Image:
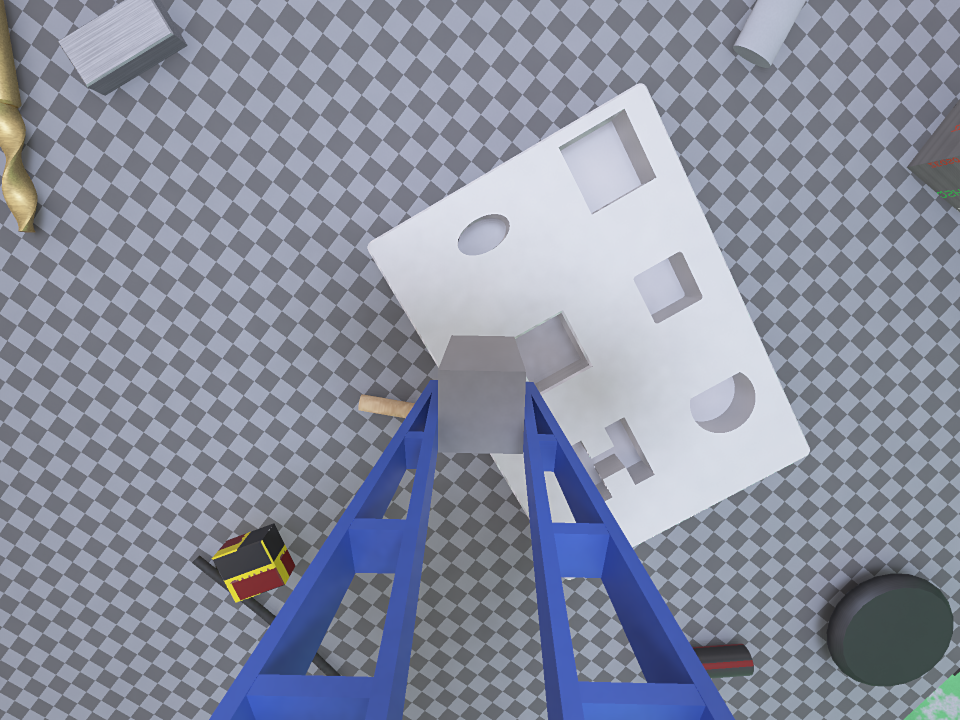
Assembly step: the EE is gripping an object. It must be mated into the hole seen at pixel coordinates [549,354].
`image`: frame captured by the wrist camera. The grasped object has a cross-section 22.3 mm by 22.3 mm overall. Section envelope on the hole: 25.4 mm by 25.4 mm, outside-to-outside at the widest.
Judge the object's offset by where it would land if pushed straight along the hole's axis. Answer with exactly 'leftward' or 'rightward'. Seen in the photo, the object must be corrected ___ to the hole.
rightward

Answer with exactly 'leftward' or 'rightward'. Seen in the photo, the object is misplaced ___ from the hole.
leftward

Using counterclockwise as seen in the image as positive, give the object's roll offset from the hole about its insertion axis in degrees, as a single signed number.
-31

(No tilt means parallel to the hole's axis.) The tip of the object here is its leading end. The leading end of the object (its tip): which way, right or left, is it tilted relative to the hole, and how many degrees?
Right, 3°

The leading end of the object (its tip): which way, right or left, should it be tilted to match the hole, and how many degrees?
Left, 3°

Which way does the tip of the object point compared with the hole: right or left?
Right

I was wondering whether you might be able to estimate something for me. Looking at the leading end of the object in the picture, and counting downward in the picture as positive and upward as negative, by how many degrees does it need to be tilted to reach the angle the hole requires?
+2°

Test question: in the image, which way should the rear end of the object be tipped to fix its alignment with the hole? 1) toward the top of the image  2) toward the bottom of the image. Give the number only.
1

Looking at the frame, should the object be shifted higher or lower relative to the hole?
Lower
